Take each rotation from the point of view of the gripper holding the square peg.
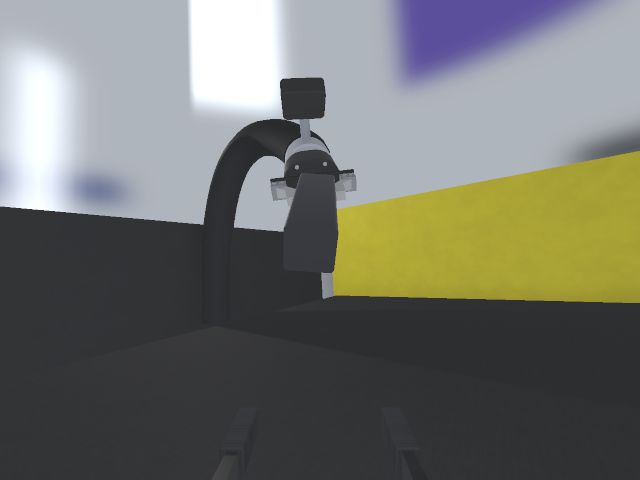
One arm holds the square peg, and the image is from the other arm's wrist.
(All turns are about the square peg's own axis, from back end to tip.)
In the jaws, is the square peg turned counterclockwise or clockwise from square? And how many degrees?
9° counterclockwise
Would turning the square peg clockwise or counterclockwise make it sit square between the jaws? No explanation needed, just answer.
clockwise
